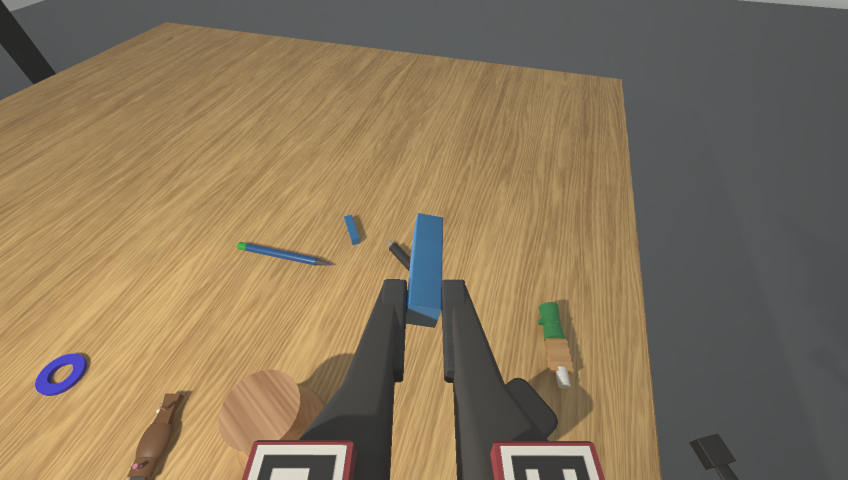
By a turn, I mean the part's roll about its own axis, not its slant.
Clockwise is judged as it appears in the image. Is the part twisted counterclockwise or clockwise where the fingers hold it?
clockwise
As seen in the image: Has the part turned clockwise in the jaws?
yes
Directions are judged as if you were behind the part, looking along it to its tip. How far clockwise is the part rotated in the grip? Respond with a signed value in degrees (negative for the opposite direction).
10
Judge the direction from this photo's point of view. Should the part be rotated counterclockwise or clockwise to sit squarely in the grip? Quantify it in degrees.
counterclockwise, 10 deg
